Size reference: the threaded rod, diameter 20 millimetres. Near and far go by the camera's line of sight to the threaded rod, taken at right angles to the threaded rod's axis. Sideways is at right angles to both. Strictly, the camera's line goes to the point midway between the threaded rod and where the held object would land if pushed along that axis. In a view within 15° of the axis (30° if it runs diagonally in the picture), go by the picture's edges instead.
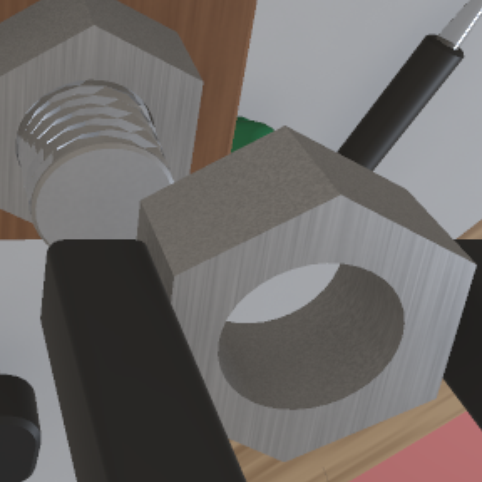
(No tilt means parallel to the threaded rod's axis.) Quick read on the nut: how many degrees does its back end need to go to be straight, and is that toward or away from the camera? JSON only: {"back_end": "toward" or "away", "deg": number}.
{"back_end": "away", "deg": 4}
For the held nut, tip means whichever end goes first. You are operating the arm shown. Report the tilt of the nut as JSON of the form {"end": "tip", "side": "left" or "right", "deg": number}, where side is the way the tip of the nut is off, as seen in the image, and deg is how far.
{"end": "tip", "side": "left", "deg": 3}
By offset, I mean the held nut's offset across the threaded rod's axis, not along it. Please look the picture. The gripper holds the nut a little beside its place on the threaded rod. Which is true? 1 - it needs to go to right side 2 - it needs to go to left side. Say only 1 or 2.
2
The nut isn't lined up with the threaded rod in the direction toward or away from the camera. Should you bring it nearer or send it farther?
Nearer
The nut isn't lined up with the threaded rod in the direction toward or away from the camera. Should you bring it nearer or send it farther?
Nearer
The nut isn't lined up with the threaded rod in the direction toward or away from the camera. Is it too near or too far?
Too far
